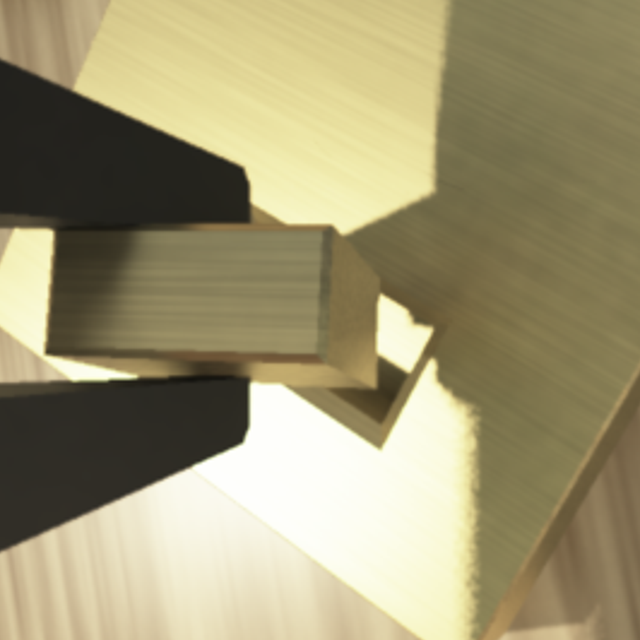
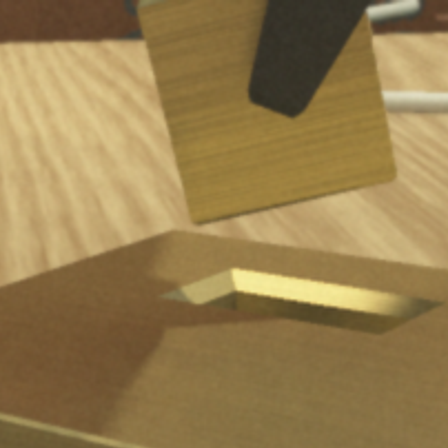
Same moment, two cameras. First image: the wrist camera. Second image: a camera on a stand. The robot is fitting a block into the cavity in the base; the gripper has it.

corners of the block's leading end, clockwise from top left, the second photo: (203, 197), (388, 154), (392, 181), (199, 225)
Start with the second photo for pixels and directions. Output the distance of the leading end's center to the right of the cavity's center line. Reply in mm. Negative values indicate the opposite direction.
-1
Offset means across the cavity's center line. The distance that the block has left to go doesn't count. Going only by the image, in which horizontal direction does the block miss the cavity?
Leftward
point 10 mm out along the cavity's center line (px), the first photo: (267, 321)
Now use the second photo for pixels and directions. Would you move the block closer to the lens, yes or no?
Yes
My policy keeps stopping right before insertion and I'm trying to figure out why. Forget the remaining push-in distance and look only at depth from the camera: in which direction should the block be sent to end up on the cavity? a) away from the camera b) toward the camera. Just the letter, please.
b
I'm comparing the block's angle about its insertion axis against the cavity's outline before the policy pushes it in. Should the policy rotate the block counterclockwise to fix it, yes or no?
No.
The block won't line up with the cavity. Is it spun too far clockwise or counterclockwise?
It's spun 29° too far counterclockwise.
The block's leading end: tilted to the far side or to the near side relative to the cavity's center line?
far side
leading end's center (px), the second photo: (294, 189)
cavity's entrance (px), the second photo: (300, 299)
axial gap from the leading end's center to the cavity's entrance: 13 mm
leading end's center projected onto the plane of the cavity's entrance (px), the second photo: (289, 297)
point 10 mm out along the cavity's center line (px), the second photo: (304, 214)
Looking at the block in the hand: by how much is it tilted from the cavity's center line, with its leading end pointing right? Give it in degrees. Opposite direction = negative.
14
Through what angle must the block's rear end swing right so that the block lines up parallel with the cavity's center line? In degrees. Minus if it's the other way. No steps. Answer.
14
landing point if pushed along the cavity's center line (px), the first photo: (320, 329)
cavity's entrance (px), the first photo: (309, 320)
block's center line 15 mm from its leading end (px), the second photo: (266, 63)
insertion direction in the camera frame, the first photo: [0.46, 0.00, 0.89]
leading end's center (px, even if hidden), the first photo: (265, 331)
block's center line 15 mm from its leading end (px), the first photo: (223, 310)
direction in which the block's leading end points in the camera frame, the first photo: [0.23, 0.15, 0.96]
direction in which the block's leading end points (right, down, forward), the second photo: [0.28, 0.84, 0.47]
